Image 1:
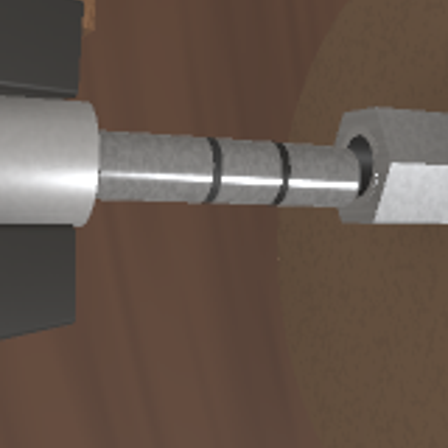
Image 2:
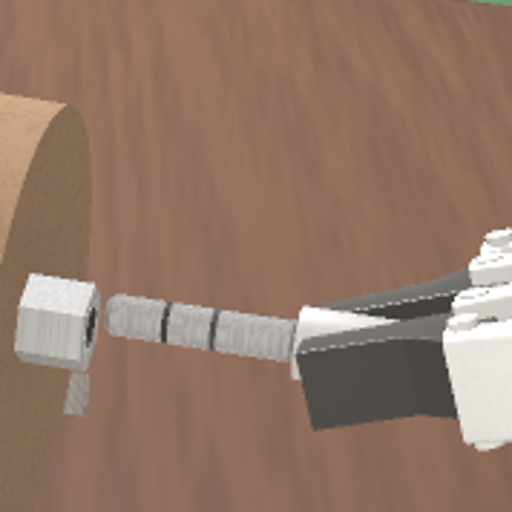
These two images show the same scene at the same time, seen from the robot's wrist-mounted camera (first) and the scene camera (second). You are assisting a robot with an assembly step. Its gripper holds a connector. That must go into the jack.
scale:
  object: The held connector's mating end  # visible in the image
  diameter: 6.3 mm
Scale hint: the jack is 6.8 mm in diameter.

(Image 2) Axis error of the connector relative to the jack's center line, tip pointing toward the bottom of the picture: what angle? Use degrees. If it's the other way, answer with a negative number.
0.6

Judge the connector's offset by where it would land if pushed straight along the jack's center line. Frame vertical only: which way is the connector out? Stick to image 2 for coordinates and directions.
Toward the top

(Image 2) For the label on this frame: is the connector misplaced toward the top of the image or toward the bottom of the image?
Top

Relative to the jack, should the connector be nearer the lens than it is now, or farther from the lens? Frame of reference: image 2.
Nearer

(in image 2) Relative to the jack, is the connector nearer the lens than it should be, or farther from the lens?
Farther
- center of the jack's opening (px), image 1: (357, 166)
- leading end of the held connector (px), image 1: (351, 177)
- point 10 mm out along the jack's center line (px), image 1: (276, 162)
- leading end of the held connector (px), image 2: (107, 313)
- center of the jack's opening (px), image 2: (90, 328)
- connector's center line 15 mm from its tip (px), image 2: (203, 328)
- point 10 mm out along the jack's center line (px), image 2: (154, 338)
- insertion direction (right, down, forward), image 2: [-0.99, -0.16, 0.04]
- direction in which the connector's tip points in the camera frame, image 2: [-0.99, -0.15, 0.06]
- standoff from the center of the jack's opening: 2 mm
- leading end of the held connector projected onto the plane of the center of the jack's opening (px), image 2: (94, 311)
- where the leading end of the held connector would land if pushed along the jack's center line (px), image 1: (368, 178)
